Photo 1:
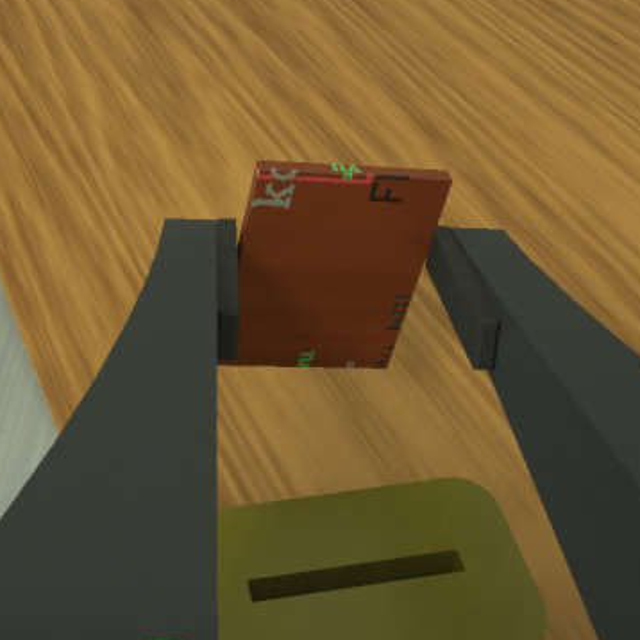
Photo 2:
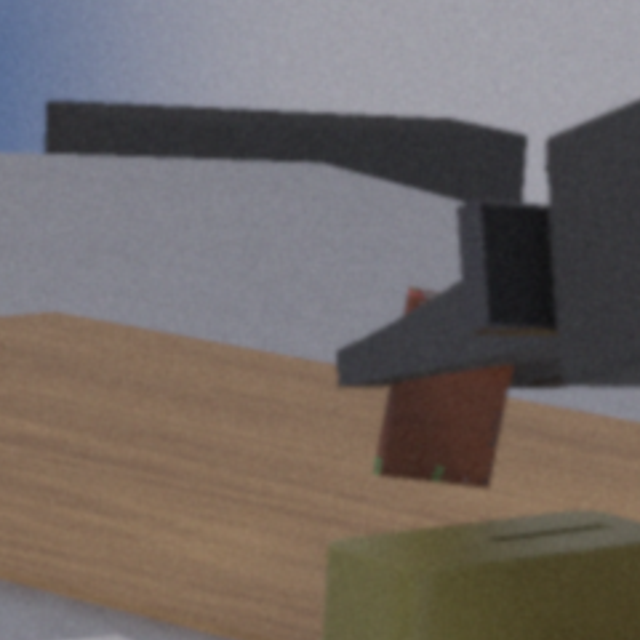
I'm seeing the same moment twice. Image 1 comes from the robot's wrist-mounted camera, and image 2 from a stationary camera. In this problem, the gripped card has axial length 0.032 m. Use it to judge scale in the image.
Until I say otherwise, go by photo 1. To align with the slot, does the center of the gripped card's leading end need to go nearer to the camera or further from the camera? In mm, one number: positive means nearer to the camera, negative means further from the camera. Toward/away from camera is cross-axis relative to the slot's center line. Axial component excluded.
30
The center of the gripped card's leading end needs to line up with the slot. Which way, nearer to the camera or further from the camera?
nearer
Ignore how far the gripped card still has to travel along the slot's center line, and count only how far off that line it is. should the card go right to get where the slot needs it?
yes
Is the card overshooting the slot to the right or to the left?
left
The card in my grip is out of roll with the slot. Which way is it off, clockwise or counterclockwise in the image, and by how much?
Clockwise, by 2°.
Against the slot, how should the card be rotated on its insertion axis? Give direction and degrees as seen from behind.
Anticlockwise 2°
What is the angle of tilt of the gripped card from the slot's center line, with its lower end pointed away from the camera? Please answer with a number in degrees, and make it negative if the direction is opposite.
-3
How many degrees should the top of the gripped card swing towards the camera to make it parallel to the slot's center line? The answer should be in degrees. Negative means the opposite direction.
3
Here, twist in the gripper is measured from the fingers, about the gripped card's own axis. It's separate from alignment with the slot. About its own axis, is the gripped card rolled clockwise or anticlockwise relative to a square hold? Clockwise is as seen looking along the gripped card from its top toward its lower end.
anticlockwise
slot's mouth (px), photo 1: (356, 575)
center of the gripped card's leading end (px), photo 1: (300, 362)
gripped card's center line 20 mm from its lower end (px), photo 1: (333, 247)
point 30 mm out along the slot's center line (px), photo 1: (379, 393)
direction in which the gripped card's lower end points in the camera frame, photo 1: [-0.15, 0.81, 0.57]
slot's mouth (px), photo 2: (551, 532)
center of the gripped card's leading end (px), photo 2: (431, 481)
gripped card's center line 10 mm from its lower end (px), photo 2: (442, 424)
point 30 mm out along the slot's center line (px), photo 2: (564, 349)
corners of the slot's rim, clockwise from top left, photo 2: (487, 538), (601, 523), (613, 527), (498, 542)
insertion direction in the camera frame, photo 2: [-0.09, 0.98, 0.16]
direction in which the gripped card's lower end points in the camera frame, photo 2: [-0.20, 0.98, 0.03]
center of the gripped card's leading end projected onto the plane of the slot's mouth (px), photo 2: (430, 494)
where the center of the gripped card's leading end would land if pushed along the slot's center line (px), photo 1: (299, 373)
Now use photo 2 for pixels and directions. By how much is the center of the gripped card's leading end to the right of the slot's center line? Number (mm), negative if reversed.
-20
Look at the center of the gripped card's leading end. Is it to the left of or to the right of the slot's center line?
left
